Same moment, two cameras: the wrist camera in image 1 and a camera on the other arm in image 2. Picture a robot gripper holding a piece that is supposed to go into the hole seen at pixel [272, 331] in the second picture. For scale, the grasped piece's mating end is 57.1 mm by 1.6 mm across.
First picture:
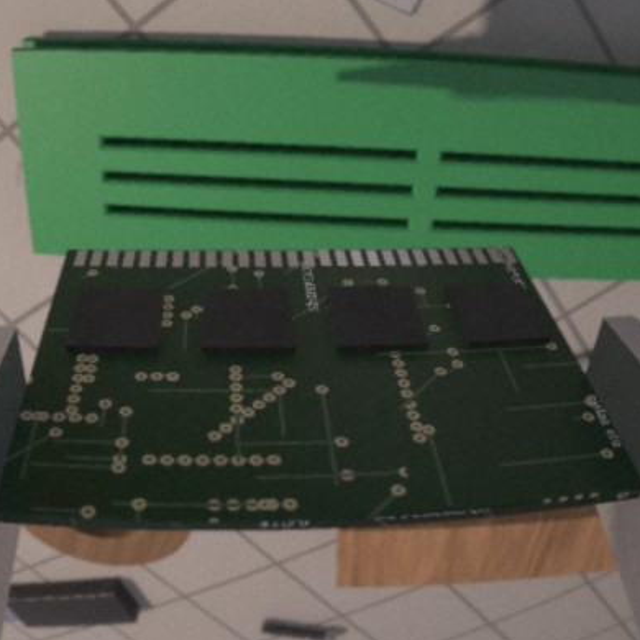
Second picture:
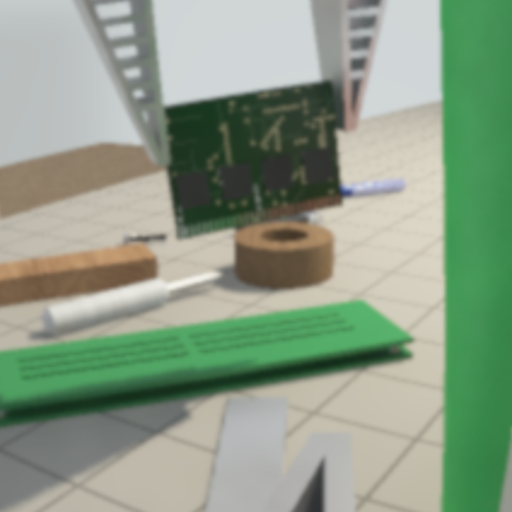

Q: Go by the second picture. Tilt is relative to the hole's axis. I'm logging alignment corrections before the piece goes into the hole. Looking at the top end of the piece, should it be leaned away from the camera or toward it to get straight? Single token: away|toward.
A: away
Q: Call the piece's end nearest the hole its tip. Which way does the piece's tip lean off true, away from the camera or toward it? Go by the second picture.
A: Away
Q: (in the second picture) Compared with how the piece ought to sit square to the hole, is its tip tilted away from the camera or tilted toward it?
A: Away from the camera
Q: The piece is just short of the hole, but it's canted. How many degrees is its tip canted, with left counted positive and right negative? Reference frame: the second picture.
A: -6°
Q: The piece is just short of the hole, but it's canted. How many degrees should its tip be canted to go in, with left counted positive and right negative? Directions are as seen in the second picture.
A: +6°
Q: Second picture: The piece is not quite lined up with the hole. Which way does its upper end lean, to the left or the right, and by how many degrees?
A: To the left, 6°
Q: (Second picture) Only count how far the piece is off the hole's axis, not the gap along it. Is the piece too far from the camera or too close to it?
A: Too close to the camera, by 15 mm.
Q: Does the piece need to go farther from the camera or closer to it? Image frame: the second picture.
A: Farther from the camera, by 15 mm.
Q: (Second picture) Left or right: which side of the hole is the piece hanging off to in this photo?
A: left
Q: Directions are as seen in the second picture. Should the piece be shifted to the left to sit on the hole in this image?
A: No
